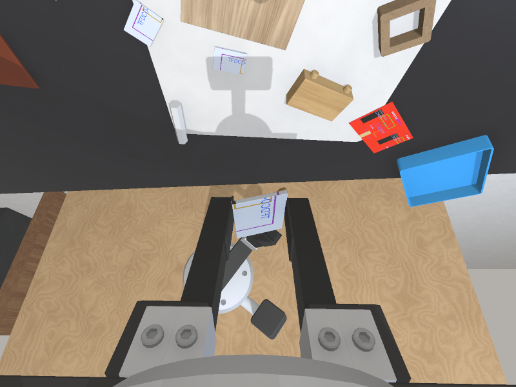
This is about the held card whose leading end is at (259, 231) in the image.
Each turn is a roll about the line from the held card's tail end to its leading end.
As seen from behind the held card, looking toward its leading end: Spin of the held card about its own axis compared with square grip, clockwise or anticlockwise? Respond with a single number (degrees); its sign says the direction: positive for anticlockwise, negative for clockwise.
15
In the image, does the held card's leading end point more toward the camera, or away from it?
Away
